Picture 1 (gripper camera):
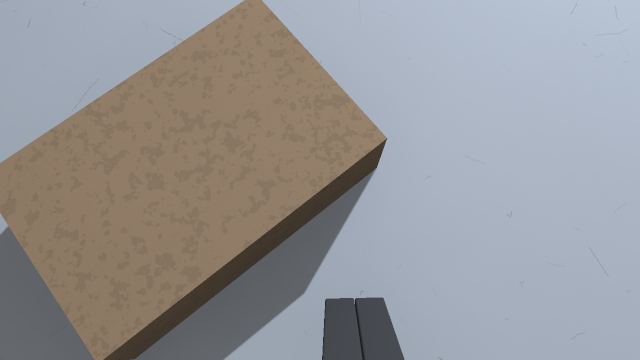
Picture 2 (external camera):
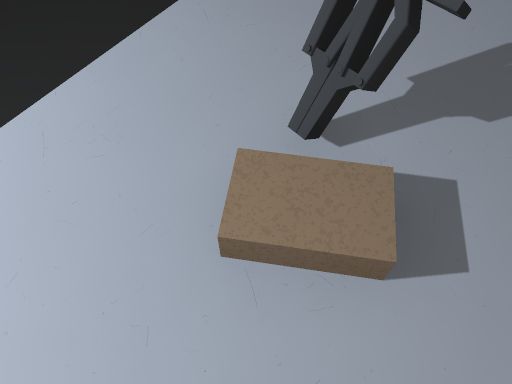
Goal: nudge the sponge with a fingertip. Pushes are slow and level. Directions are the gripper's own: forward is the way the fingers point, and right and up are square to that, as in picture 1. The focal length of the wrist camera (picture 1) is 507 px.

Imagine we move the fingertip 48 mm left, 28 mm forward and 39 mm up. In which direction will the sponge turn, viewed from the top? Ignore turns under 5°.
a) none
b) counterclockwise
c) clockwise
a

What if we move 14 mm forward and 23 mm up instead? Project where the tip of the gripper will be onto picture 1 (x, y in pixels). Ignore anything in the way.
[351, 231]
